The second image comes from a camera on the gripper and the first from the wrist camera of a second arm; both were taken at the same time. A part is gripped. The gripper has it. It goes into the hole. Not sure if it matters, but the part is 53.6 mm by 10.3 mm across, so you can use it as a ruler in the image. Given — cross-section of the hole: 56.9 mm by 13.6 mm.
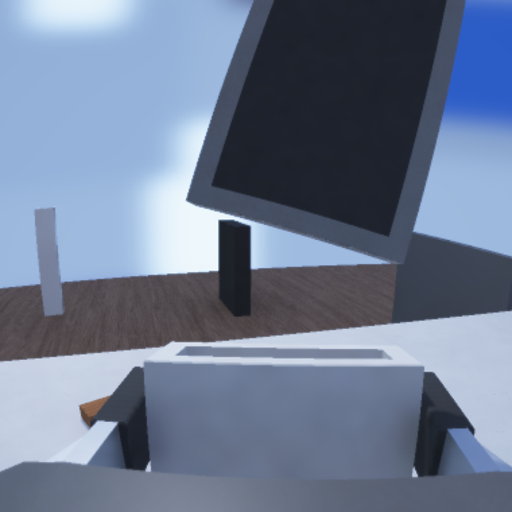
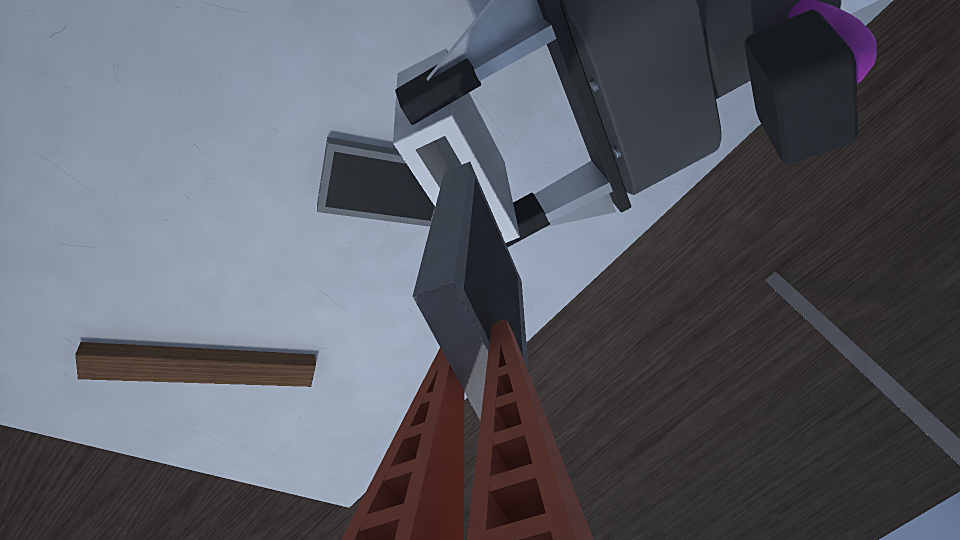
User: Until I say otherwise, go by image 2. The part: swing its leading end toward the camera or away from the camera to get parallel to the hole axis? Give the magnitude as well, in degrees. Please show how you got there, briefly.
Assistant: If it were straight, the part would be seen about 39° from end-on
It's seen about 24° from end-on
Its back end leans 39 - 24 = 15° toward the camera, so its leading end points away from the camera
Answer: toward, 15°
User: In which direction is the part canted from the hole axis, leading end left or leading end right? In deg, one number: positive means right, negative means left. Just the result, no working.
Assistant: 5
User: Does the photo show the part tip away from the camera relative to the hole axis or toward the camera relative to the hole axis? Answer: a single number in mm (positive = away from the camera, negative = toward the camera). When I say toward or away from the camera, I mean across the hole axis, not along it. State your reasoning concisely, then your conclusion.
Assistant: Image 2: leading end at [484, 228], hole at [461, 194]
Image 1: leading end at [294, 231], hole at [284, 352]
Let g be the gap along the axis, d the offset away from image 2's camera, and s the offset to the right in image 2
s ≈ 7.9 mm
In image 2 it looks 13.9 mm out along the axis: 0.58 g + 0.82 d - 0.02 s = 13.9
In image 1 it looks 29.2 mm out along the axis: 0.98 g + 0.07 d - 0.19 s = 29.2
Solving: g = 31.7 mm, d = -5.3 mm
Answer: -5.3
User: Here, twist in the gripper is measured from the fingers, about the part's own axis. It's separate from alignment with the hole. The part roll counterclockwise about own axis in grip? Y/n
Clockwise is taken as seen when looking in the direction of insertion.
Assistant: no
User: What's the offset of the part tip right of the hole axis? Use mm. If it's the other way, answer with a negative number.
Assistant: 7.9
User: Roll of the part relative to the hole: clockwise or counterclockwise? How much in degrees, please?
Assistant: clockwise, 3°
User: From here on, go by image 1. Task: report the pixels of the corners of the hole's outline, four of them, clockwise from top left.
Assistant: [174, 355], [186, 346], [382, 349], [393, 359]
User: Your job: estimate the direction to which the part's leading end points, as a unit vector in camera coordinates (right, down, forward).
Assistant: [-0.28, 0.95, 0.15]
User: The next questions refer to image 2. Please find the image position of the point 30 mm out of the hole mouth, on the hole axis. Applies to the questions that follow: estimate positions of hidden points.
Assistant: [465, 238]
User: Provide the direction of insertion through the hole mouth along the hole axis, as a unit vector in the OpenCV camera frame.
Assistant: [-0.08, -0.69, 0.72]
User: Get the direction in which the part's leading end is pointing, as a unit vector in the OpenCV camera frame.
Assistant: [0.03, -0.49, 0.87]
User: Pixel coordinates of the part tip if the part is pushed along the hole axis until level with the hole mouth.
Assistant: [478, 182]
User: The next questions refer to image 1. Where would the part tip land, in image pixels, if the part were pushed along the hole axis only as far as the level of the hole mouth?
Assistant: [292, 360]
